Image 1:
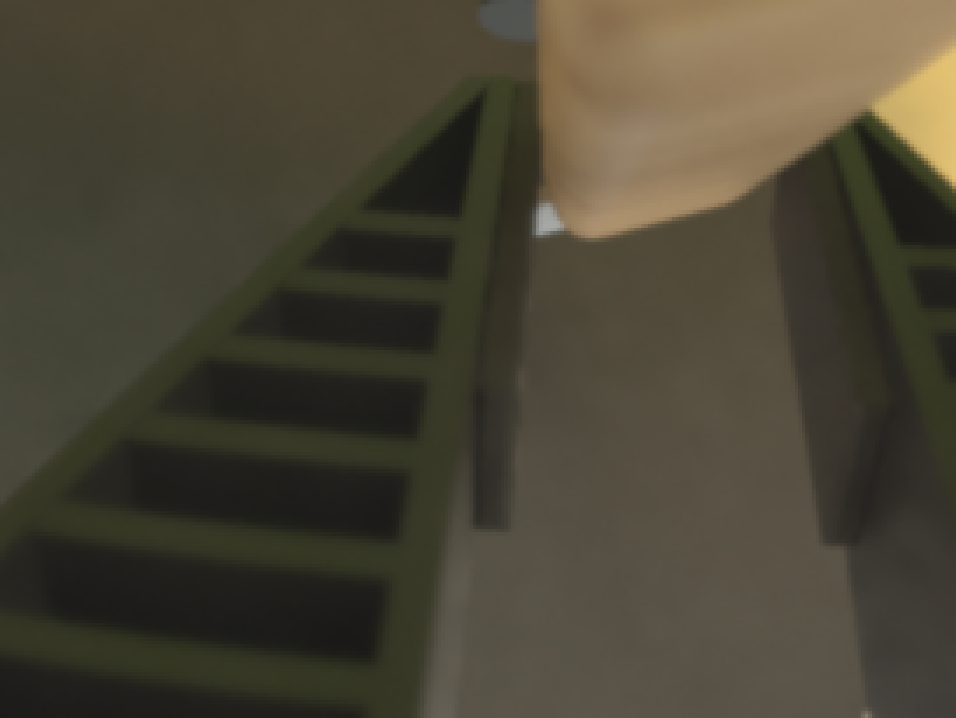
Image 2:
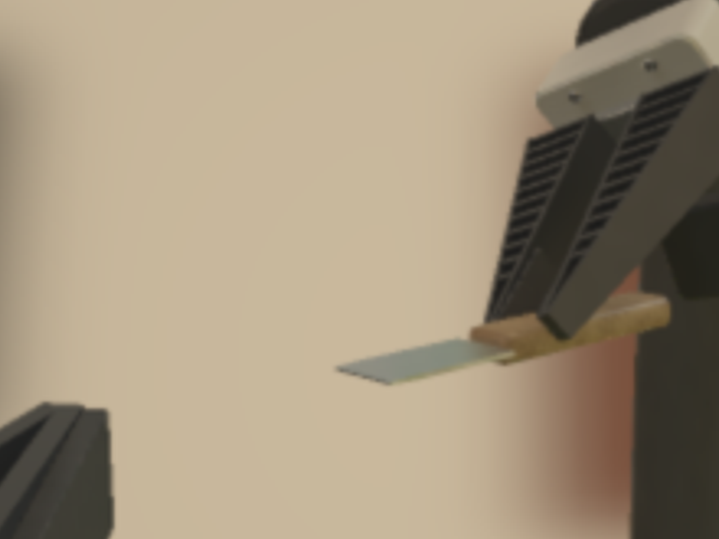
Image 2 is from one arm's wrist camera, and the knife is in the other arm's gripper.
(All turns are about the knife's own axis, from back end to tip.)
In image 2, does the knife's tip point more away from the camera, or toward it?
toward

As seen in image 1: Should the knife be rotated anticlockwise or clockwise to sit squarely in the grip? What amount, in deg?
clockwise, 19°

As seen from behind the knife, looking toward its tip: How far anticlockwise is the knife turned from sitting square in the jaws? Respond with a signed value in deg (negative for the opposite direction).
19
